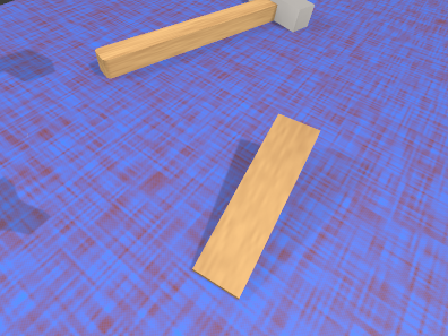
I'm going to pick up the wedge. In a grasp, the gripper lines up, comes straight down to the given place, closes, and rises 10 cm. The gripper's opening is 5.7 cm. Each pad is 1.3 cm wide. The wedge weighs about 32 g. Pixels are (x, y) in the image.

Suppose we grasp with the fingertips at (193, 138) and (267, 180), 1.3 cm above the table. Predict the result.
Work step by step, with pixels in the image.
Way in: a finger hits the wedge at (274, 164).
Answer: A finger hits the wedge on the way in.
